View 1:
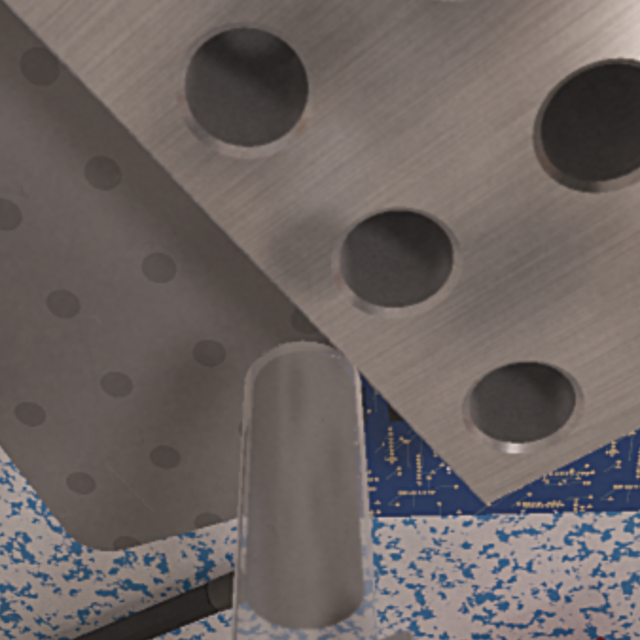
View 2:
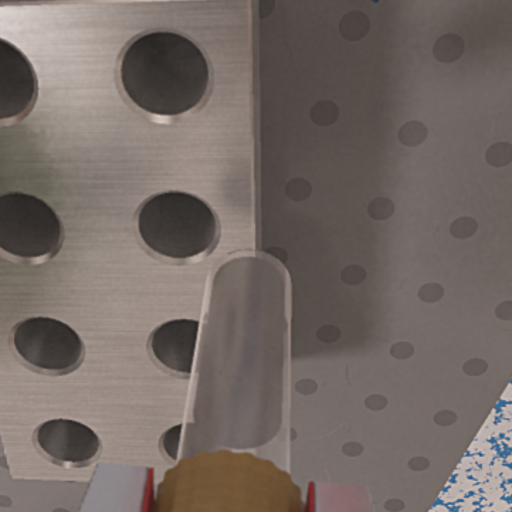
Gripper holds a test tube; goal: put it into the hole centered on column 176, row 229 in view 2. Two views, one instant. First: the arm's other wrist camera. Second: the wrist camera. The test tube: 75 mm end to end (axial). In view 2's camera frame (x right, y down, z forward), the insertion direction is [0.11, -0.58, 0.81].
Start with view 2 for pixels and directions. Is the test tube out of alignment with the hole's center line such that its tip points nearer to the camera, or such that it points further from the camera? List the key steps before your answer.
If it were straight, the test tube would be seen about 37° from end-on
It's seen about 33° from end-on
Its rear end leans 37 - 33 = 4° nearer to the camera, so its tip points further from the camera
Answer: further
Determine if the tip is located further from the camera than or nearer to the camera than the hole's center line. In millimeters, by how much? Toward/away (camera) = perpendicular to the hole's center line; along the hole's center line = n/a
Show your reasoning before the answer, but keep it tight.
View 2: tip at [248, 282], hole at [176, 229]
View 1: tip at [302, 382], hole at [396, 264]
Let g be the gap along the axis, d the offset away from view 2's camera, and s the offset to the right in view 2
s ≈ 17.5 mm
In view 2 it looks 8.2 mm out along the axis: 0.55 g + 0.83 d - 0.07 s = 8.2
In view 1 it looks 17.3 mm out along the axis: 0.52 g - 0.77 d + 0.36 s = 17.3
Solving: g = 19.2 mm, d = -1.3 mm
Answer: nearer, 1.3 mm
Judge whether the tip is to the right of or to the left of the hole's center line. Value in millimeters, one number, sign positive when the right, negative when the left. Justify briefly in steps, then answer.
Tip at [248, 282], hole at [176, 229]
Gap along the axis ≈ 19.0 mm
Pushed straight in, it lands at [251, 233]
Its miss has a component of 75.3 px to the right
Scale that way ≈ 4.31 px/mm
Offset = 75.3 / 4.31 = 17.5 mm
Answer: 17.5
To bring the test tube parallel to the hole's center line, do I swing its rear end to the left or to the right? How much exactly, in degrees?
right, 1 degree
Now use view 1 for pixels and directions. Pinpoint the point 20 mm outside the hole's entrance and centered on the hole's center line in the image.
[399, 335]
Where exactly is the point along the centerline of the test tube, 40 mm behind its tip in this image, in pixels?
[304, 582]
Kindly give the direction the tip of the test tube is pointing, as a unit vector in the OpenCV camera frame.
[0.05, -0.65, 0.76]
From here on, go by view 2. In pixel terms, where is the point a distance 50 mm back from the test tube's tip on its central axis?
[234, 452]
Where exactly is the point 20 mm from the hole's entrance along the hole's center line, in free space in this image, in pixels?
[166, 280]
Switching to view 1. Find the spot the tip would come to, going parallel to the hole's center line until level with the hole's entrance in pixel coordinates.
[307, 314]
